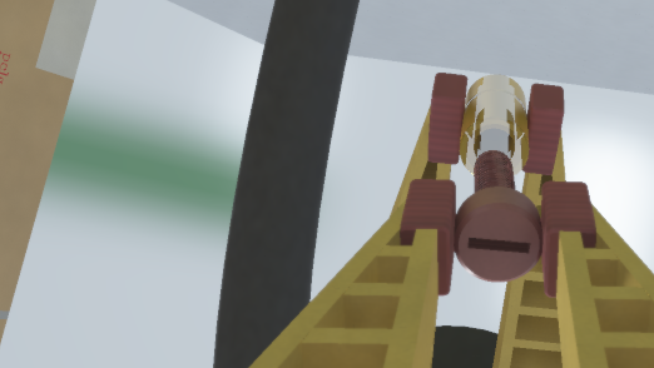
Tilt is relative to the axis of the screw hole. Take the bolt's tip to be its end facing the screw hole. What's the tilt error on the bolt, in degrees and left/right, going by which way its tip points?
2° left

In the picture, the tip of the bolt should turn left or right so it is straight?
right

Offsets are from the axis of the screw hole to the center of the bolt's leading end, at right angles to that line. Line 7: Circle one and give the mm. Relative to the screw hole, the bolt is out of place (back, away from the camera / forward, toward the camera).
Forward, toward the camera, 5.5 mm
